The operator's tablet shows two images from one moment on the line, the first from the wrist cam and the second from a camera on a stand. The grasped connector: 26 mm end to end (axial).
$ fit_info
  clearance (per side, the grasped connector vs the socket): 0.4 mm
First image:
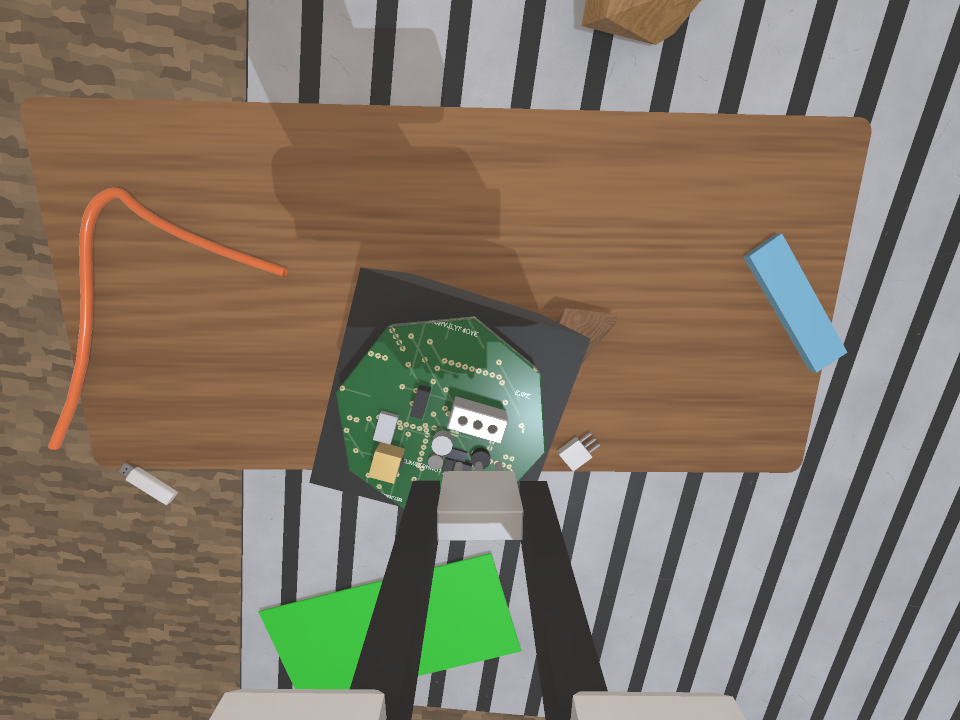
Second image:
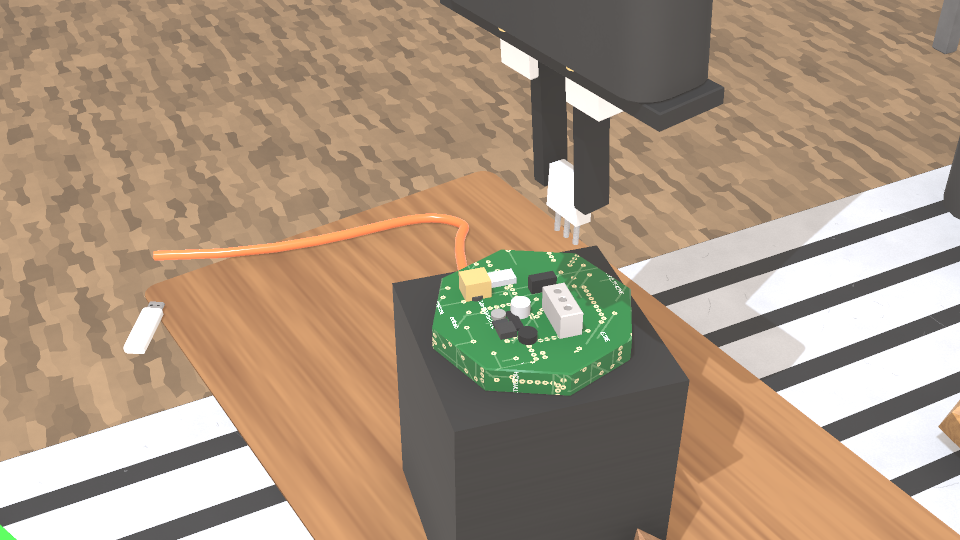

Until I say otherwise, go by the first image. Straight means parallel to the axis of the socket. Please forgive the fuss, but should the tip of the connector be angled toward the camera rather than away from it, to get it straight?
Yes
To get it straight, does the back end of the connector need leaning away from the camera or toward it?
Away from the camera
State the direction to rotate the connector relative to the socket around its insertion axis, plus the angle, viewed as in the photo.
clockwise, 17°
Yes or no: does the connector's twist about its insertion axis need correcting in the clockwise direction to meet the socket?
Yes
